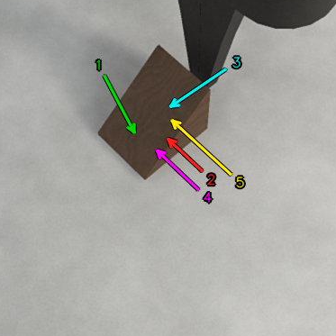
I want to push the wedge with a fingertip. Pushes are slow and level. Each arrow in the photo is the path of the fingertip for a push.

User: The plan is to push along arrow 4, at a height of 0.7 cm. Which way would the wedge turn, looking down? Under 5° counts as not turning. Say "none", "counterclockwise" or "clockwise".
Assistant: clockwise
